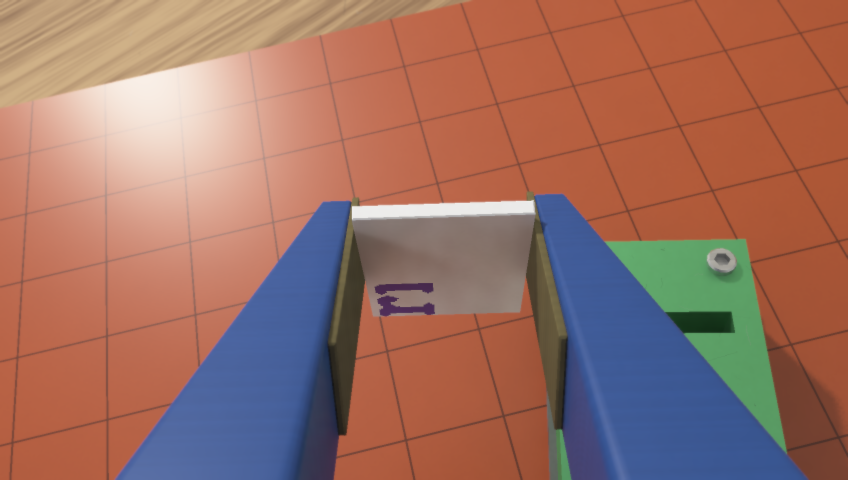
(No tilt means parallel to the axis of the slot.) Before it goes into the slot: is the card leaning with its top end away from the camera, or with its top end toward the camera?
toward
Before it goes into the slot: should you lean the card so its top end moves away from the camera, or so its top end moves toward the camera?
away
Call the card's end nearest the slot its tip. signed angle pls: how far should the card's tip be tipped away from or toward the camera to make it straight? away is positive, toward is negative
-4°
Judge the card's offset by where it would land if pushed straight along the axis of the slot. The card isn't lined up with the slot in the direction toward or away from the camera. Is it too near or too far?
Too near
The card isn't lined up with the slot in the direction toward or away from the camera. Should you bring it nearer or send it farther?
Farther
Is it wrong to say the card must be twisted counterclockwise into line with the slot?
Yes
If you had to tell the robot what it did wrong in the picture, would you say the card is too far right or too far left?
I'd say it's too far left.
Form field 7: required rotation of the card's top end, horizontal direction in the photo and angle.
Left, 4°
